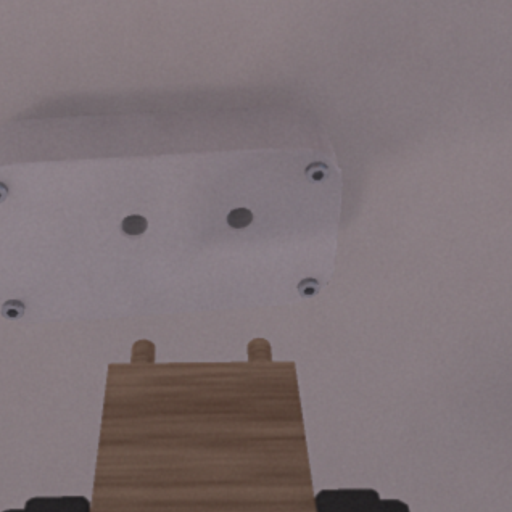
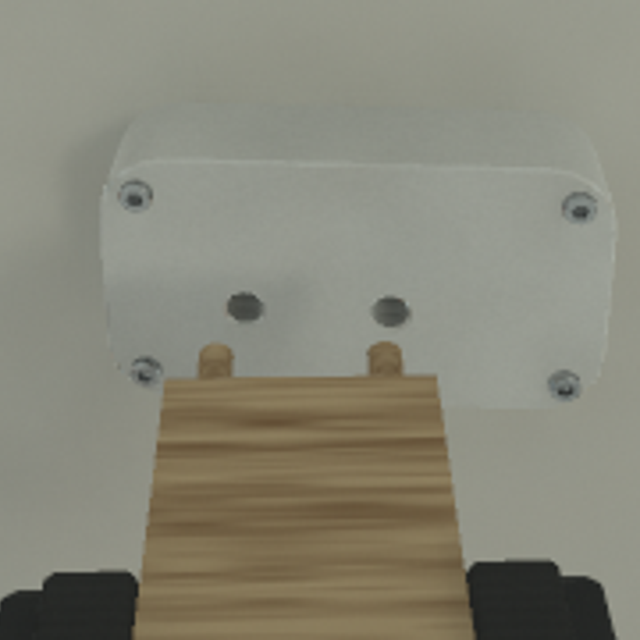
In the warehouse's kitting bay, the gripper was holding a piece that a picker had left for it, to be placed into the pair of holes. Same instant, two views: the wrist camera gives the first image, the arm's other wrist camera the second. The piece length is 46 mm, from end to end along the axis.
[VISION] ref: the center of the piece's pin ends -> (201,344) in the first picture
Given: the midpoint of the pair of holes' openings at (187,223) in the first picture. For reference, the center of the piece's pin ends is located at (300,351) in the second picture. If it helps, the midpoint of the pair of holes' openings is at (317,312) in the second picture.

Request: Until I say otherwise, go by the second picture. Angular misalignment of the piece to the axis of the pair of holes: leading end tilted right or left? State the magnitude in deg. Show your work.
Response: Leading end at (300,351)
30 mm back along its center line: (303,612)
If it were straight, that would be at (282,598)
The difference has a component of 22.1 px right
At about 10.44 px/mm, that's 22.1 / 10.44 = 2.1 mm
Its tail end leans asin(2.1 / 30) = 4° that way, so its leading end points left
Answer: 4 degrees left

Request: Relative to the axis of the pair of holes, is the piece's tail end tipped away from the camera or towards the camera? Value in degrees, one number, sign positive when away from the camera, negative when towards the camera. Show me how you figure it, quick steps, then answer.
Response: If it were straight, the piece would be seen about 45° from end-on
It's seen about 48° from end-on
Its tail end leans 48 - 45 = 3° away from the camera, so its leading end points towards the camera
Answer: 3

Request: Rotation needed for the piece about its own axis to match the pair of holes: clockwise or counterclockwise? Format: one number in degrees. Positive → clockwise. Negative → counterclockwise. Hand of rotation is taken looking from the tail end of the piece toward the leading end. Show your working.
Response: Across its leading end, its midline runs from (199,352) to (400,349)
Matched to the pair of holes, that would run from (199,353) to (400,348)
So it's rolled about 1° clockwise
Answer: -1

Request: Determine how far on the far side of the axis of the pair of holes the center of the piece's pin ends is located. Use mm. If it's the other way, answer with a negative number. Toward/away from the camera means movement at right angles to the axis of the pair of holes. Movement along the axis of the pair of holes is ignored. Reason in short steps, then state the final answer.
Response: The second picture: leading end at (300,351), pair of holes at (317,312)
The first picture: leading end at (201,344), pair of holes at (187,223)
Let g be the gap along the axis, d the offset away from the second picture's camera, and s the offset to the right in the second picture
s ≈ -1.8 mm
In the second picture it looks 4.4 mm out along the axis: 0.68 g + 0.73 d + 0.01 s = 4.4
In the first picture it looks 20.5 mm out along the axis: 0.7 g - 0.71 d - 0.08 s = 20.5
Solving: g = 18.1 mm, d = -10.8 mm
Answer: -10.8

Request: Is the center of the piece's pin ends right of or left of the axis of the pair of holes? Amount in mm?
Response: 1.8 mm left
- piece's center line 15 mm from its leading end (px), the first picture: (202,423)
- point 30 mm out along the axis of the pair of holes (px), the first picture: (199,363)
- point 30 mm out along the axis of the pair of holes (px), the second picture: (305,510)
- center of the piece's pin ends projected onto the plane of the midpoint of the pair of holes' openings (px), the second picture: (308,247)
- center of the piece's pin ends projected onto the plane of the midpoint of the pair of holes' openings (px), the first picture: (194,264)
